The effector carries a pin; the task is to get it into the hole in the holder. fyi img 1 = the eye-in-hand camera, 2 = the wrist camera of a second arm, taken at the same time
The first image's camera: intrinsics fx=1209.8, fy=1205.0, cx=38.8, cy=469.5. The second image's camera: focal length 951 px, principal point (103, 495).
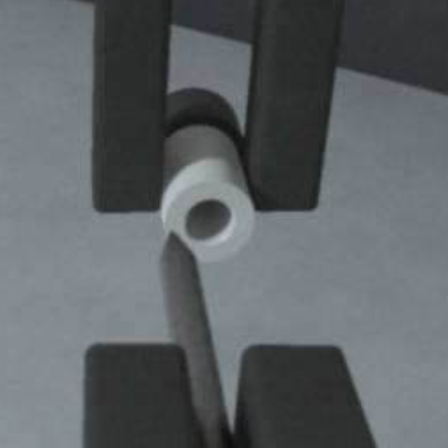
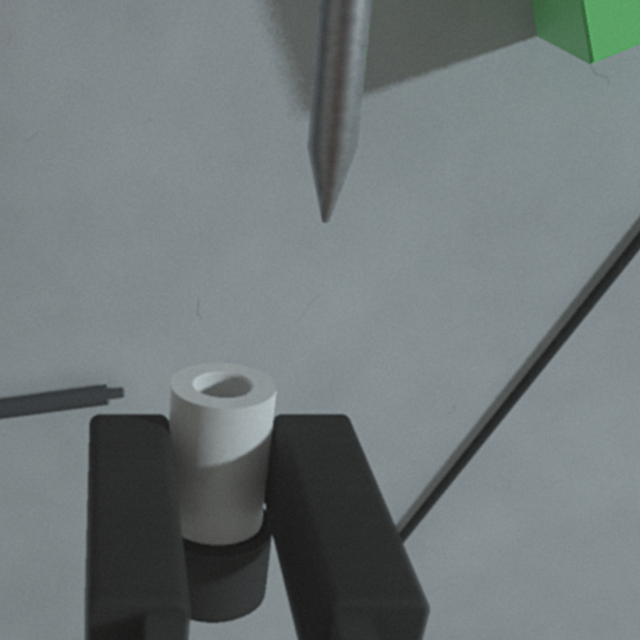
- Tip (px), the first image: (172, 232)
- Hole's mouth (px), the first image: (209, 222)
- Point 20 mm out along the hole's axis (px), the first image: (225, 295)
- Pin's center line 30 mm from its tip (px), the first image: (199, 390)
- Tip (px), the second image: (325, 221)
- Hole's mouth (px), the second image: (223, 384)
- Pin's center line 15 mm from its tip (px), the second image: (340, 52)
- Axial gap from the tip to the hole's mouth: 22.3 mm
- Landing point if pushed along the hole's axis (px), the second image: (300, 424)
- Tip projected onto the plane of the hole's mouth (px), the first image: (159, 155)

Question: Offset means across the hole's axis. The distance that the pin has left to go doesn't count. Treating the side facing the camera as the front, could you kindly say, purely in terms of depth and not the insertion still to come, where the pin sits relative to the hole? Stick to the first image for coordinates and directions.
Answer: In front of it

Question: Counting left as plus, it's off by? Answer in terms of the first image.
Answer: 4.8 mm

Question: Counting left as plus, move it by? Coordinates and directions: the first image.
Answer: -4.8 mm

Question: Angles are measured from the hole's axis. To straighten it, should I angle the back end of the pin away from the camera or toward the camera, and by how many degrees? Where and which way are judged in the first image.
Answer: Toward the camera, 4 degrees

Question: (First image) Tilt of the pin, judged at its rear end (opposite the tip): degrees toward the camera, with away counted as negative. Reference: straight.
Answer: -4°

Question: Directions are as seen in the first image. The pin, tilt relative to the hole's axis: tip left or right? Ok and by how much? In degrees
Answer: 0°
